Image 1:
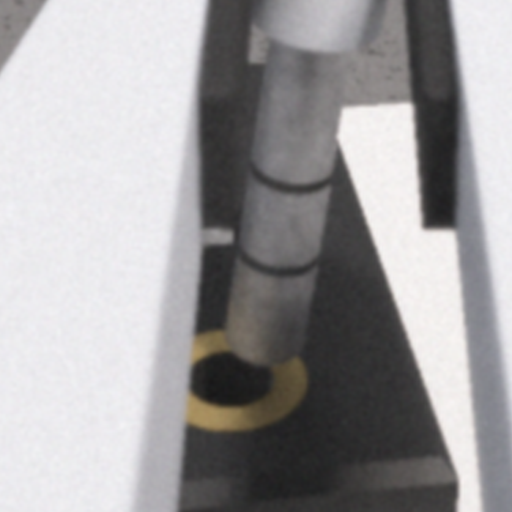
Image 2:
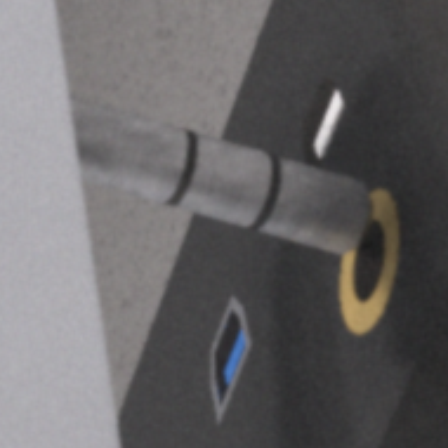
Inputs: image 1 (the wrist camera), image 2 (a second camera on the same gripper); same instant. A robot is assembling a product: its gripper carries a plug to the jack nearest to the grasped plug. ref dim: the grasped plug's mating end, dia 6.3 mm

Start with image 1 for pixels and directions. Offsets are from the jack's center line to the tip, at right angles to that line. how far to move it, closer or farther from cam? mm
closer, 2 mm
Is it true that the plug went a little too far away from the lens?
Yes
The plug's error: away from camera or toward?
Away from the camera.
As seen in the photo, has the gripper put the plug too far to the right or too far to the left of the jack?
It has put it too far to the right.
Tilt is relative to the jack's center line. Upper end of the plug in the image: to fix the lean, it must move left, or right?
left
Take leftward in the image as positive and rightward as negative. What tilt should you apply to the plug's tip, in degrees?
-6.0°
